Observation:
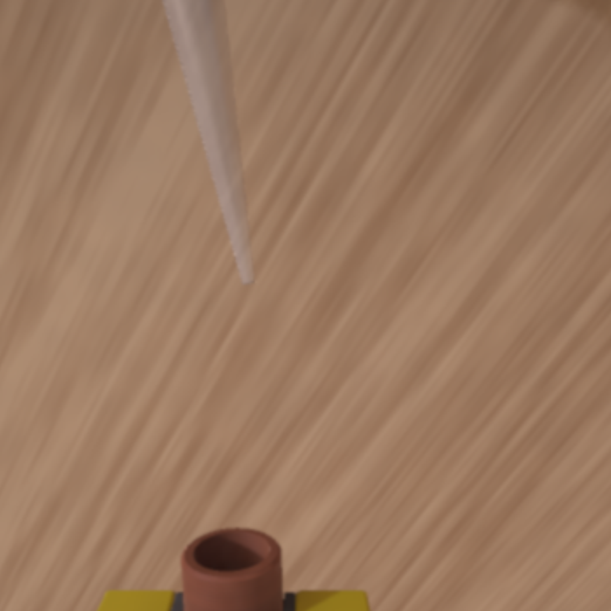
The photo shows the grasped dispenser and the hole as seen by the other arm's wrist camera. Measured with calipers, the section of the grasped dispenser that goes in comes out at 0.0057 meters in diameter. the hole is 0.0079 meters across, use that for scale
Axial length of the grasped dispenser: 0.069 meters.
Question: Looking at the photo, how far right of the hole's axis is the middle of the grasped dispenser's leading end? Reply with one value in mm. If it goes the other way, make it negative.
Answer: +2.7
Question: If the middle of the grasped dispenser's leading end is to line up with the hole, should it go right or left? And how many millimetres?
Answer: 2.7 mm left
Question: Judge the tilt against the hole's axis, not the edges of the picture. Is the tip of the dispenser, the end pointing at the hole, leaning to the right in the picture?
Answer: Yes
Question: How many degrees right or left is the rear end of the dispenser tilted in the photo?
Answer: 9° left.
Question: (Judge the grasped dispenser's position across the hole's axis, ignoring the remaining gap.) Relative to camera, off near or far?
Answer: Near
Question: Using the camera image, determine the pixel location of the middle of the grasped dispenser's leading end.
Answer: (248, 282)
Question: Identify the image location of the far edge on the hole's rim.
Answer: (231, 531)
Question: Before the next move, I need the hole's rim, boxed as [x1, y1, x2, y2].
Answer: [192, 531, 269, 571]
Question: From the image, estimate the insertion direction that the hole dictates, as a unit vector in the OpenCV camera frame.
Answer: [0.00, 0.96, 0.30]
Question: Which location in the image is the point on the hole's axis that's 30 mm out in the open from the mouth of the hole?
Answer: (217, 252)
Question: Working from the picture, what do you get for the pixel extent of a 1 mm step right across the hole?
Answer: 9.8
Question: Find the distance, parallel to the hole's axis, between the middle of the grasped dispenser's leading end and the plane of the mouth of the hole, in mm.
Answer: 27.5 mm
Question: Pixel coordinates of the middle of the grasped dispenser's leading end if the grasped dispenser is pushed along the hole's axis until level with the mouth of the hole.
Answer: (258, 556)
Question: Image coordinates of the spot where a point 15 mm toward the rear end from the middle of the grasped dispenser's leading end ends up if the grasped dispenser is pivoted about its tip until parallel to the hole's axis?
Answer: (242, 95)
